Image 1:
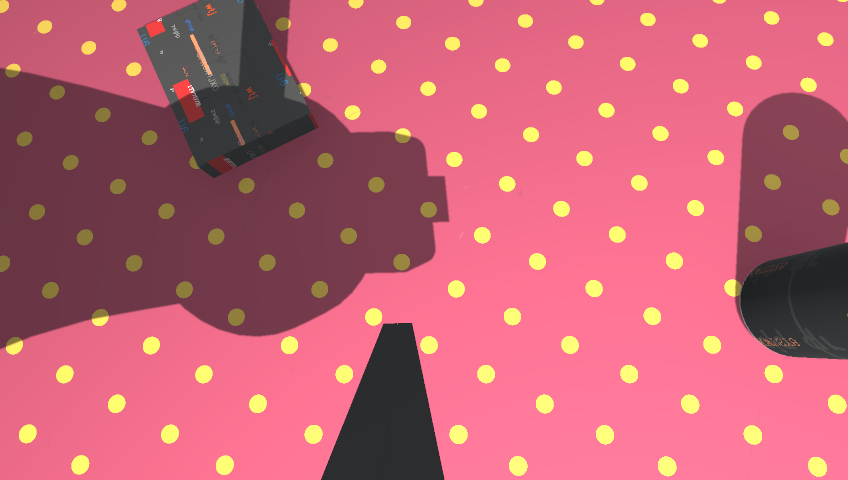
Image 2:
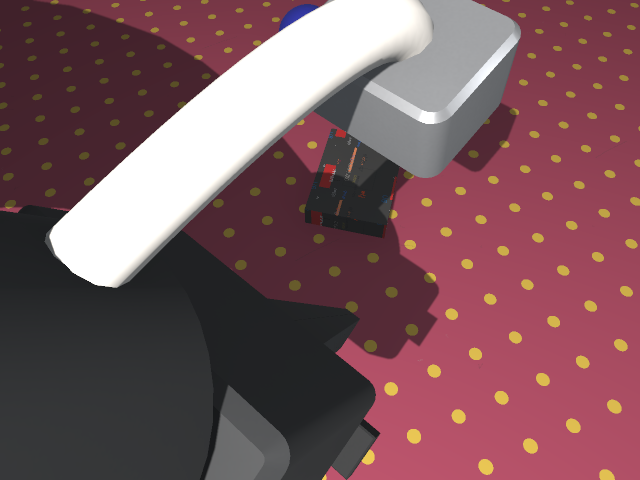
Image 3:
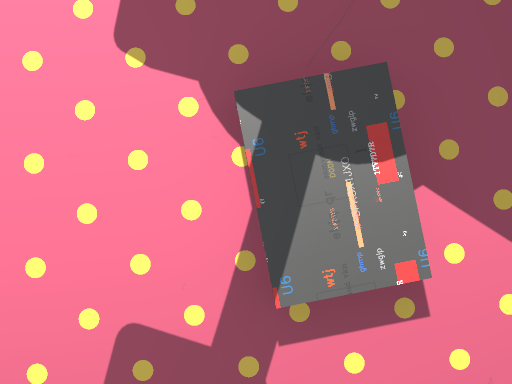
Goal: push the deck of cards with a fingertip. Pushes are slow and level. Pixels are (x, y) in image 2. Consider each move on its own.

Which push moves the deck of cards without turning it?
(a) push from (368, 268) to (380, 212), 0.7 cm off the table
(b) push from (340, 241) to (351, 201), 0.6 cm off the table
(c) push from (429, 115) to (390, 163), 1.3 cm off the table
(b)
